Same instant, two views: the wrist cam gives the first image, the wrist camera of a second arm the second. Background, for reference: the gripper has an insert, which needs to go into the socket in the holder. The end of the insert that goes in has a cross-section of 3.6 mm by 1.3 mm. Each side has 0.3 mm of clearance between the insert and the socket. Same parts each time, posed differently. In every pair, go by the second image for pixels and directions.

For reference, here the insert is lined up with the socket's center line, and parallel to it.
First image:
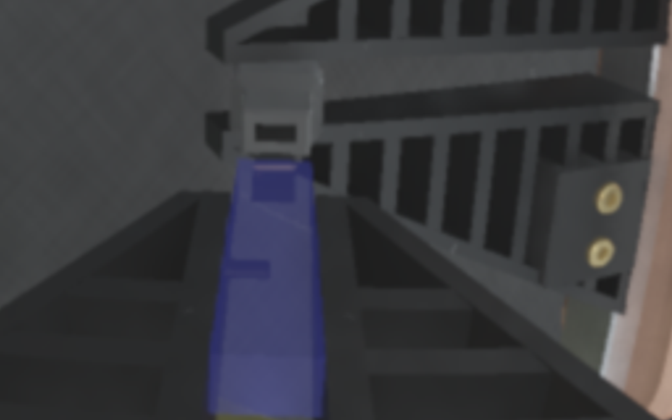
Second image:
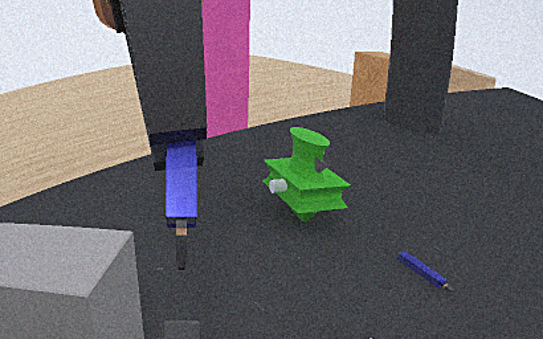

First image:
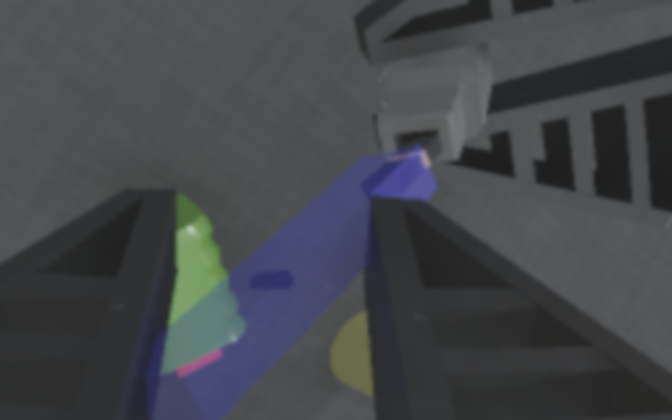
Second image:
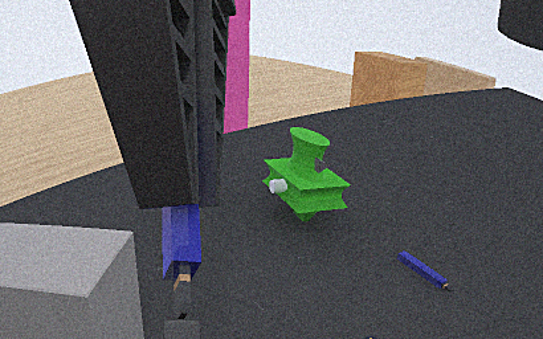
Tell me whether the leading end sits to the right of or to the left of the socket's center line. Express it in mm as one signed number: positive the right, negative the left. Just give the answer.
0.2

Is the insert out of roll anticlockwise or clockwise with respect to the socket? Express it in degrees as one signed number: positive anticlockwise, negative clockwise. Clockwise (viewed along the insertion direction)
13

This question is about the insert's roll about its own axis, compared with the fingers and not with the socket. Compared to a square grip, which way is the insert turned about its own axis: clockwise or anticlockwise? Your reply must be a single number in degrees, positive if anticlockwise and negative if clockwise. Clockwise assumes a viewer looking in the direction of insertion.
30

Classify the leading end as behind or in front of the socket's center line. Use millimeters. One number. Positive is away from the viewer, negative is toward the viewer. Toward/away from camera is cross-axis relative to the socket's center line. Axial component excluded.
-1.2

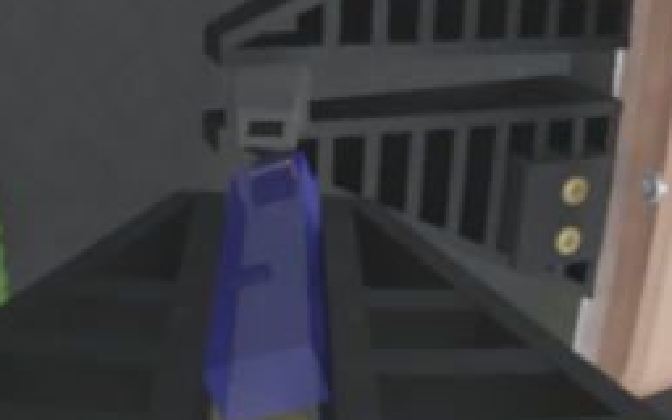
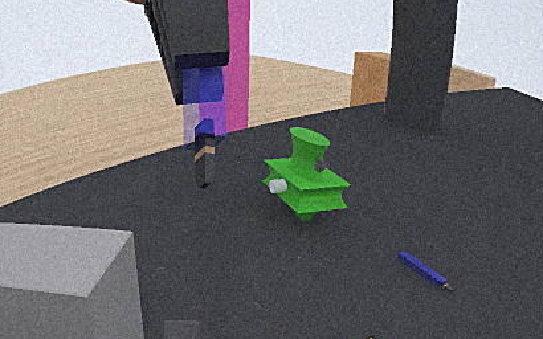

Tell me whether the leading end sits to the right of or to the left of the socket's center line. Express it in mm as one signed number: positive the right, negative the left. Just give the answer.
3.2

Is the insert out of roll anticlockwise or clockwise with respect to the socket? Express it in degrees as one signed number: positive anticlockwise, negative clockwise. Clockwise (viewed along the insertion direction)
21

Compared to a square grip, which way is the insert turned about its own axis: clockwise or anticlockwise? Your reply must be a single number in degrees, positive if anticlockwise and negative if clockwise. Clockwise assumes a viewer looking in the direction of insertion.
21

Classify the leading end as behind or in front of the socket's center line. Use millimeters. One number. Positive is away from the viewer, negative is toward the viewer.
-1.0

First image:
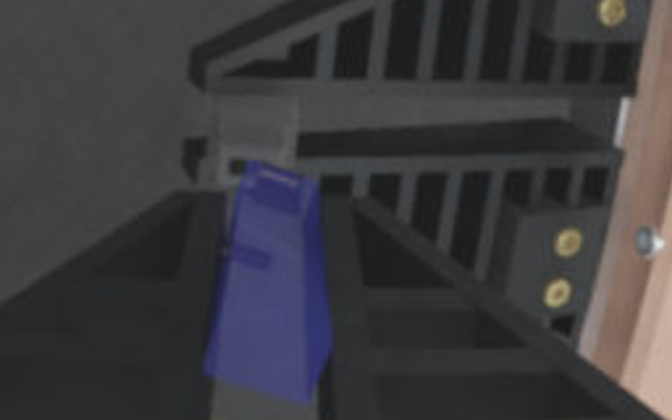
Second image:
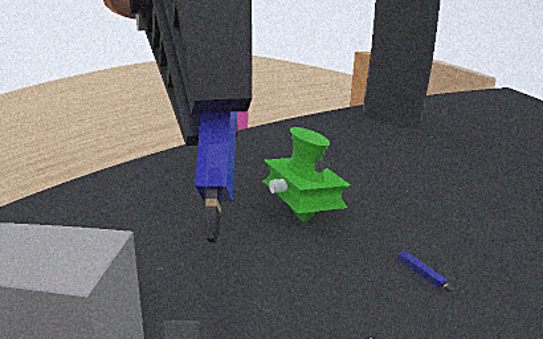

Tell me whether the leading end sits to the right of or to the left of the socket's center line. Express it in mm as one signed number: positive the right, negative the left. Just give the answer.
3.9

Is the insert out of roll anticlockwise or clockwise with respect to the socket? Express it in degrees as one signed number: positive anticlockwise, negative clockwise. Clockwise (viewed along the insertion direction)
-13

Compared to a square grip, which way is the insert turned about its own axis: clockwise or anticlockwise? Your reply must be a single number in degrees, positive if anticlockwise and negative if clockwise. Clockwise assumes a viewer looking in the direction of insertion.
-17

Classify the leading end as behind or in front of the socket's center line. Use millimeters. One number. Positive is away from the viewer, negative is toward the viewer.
-2.5

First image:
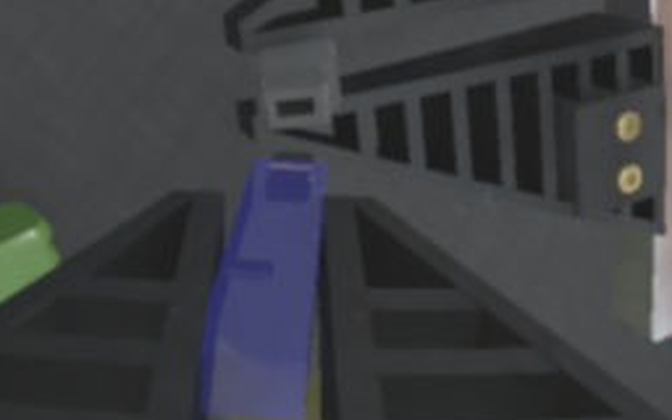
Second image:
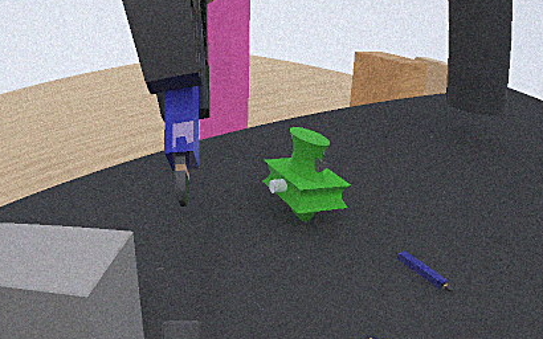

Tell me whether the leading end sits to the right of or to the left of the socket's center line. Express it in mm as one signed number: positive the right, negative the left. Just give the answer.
0.1

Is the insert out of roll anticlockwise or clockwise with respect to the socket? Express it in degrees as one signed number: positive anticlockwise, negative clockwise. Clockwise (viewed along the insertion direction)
-9

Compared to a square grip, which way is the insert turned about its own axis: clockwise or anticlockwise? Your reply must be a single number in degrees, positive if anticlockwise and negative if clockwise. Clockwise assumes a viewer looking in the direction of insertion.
0

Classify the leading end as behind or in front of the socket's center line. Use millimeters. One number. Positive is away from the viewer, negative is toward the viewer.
0.0

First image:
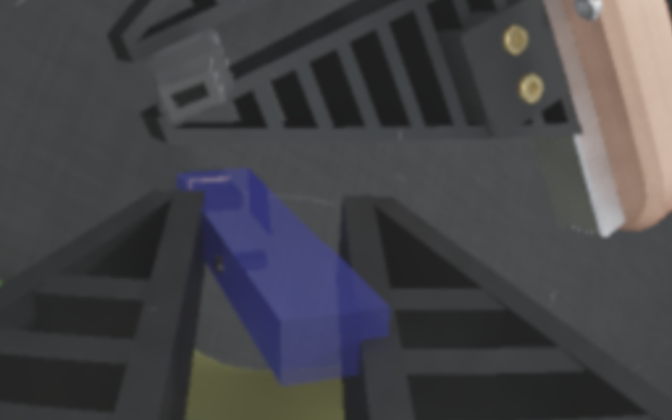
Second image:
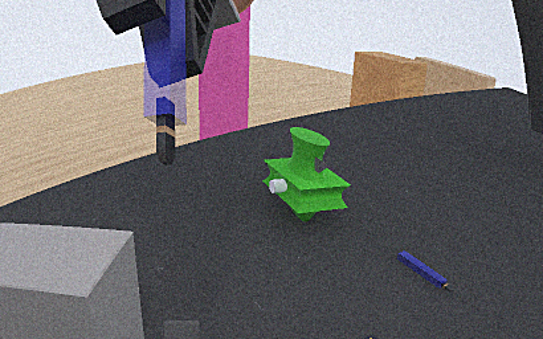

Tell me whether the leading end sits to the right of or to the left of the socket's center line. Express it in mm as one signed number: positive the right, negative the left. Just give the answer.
-2.1

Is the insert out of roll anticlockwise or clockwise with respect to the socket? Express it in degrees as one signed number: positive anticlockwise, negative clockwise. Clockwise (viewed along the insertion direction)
-21

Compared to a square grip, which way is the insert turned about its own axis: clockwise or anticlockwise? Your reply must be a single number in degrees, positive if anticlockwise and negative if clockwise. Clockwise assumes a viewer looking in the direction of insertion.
3

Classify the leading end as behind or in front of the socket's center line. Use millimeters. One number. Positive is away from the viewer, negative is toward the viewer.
0.5
